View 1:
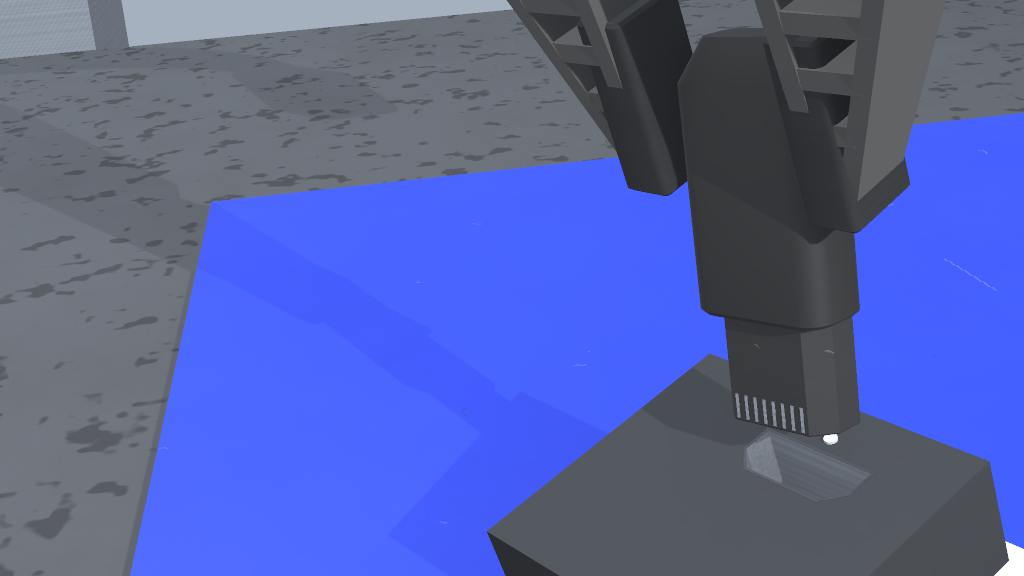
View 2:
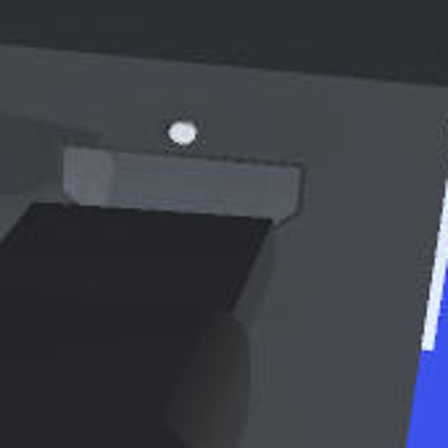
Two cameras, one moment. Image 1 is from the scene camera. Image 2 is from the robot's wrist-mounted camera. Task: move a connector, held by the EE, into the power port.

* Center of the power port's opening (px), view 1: (799, 467)
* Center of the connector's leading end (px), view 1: (788, 419)
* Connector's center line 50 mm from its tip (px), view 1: (755, 53)
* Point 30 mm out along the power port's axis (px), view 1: (750, 289)
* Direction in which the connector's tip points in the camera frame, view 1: [0.13, 0.96, 0.26]
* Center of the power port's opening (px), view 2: (180, 193)
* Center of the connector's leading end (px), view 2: (154, 252)
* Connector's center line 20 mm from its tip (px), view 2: (64, 405)
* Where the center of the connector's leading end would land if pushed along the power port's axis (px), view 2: (171, 183)
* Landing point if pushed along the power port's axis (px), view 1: (800, 461)

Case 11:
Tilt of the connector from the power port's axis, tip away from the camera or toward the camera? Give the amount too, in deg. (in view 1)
Toward, 16 deg

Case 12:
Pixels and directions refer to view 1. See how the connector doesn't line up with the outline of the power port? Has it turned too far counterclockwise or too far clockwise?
counterclockwise

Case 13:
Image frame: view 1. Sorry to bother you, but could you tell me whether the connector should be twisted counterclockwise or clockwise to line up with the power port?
Clockwise

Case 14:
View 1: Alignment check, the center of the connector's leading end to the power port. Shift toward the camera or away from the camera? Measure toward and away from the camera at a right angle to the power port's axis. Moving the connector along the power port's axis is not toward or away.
Toward

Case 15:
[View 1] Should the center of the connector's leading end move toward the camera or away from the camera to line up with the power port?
Toward

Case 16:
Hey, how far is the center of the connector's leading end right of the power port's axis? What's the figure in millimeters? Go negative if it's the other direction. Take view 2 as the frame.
-0.9

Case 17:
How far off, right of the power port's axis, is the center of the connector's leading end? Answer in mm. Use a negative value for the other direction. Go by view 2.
-0.9

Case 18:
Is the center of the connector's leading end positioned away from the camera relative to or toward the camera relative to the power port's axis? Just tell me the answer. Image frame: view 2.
Toward

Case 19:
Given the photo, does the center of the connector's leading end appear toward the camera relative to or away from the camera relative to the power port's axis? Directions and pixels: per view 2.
Toward
